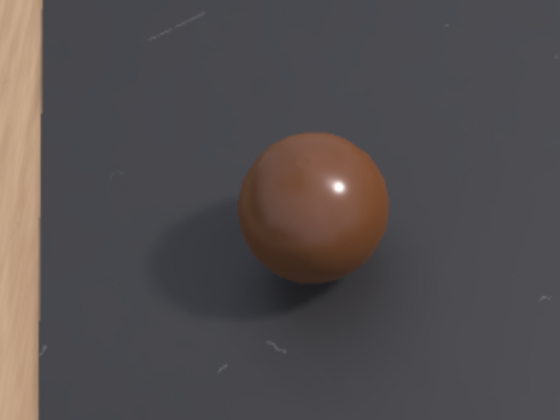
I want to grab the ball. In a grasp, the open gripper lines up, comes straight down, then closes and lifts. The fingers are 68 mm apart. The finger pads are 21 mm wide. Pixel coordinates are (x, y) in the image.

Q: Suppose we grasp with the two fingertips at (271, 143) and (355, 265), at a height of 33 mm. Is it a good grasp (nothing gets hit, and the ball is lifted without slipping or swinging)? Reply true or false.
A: true
